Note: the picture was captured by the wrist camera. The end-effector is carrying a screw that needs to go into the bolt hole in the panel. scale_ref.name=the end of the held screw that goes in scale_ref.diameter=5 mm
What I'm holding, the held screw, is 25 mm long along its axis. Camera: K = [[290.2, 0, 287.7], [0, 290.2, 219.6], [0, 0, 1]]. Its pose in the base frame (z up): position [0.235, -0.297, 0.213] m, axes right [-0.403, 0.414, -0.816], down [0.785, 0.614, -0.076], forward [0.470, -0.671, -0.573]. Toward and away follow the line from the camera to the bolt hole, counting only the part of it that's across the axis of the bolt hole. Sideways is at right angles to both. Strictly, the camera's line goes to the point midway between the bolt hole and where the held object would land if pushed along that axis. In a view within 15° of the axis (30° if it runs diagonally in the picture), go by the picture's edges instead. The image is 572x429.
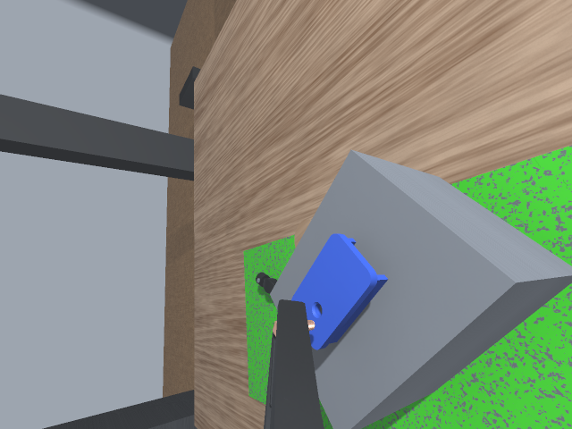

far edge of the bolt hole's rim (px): (313, 310)
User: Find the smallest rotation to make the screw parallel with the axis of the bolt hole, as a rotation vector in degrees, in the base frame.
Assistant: [9, 16, 0]
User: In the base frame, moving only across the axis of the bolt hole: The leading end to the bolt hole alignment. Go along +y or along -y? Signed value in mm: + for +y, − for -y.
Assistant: -7
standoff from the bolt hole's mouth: 8 mm
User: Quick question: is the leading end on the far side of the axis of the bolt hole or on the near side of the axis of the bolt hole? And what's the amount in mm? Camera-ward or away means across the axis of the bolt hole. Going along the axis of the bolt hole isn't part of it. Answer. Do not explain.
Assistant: near side, 3 mm
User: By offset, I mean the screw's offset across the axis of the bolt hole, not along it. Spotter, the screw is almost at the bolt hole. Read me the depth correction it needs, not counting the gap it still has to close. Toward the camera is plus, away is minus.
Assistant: -3 mm
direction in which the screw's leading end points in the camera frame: [0.60, 0.19, 0.77]
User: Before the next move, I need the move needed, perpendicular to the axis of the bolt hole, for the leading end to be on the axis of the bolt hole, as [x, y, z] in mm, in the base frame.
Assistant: [-0.9, -7.3, 0.0]
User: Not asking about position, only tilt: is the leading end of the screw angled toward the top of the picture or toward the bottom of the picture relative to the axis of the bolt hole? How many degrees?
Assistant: Unclear from this view: probably between 16.0° up and 16.0° down. I'd look again from closer, or from another side.
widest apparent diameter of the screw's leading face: 10 px
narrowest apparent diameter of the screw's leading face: 8 px
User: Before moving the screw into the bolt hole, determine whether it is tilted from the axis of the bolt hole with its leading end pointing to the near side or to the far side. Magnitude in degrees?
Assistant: Can't tell exactly from this view: probably between 5.0° to the near side and 27.0° to the far side. A closer look or another angle would help.
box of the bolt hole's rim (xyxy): [313, 304, 320, 316]
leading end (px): (311, 324)
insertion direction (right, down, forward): [0.82, 0.08, 0.57]
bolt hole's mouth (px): (317, 310)
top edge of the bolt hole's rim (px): (316, 304)
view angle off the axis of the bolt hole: 49.9°
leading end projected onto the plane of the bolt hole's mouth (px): (323, 322)
